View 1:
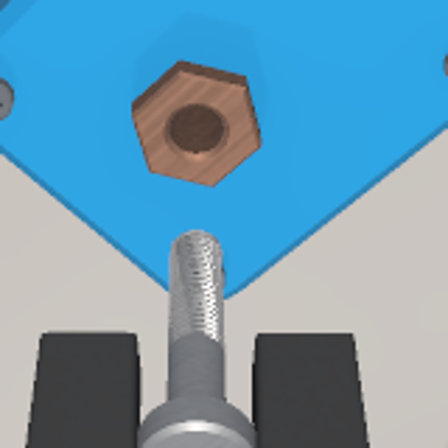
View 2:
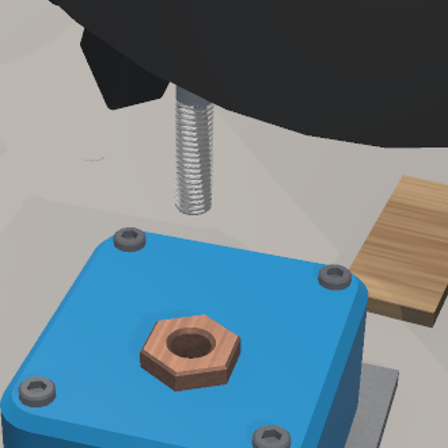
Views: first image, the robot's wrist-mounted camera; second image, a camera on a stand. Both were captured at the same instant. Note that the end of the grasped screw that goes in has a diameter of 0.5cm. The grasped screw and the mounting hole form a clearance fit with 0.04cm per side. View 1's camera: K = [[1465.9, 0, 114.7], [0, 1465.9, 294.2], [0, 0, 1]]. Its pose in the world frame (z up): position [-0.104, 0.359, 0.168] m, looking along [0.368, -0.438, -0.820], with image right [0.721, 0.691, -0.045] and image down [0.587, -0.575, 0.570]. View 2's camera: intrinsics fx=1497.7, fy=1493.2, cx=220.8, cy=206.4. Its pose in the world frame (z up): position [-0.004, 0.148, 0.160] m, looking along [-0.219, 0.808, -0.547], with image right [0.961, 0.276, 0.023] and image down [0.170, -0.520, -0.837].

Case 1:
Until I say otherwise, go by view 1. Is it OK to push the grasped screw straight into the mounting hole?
Yes. It's lined up and straight, so push it straight in.
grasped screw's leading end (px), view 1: x=196, y=250
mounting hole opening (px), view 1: x=196, y=132
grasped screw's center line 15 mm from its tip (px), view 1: x=196, y=346
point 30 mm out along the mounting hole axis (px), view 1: x=196, y=291
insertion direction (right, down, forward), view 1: [0.04, -0.57, 0.82]
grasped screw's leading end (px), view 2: x=193, y=205
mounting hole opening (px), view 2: x=191, y=342
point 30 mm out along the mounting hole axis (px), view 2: x=193, y=160
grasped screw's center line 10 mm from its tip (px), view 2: x=194, y=140
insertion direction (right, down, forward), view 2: [-0.02, 0.84, 0.55]
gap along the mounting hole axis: 23.1 mm
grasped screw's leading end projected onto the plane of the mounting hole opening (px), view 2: x=191, y=343
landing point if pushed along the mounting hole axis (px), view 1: x=196, y=133
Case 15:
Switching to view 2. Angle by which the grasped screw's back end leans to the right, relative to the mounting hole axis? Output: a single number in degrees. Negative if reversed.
0
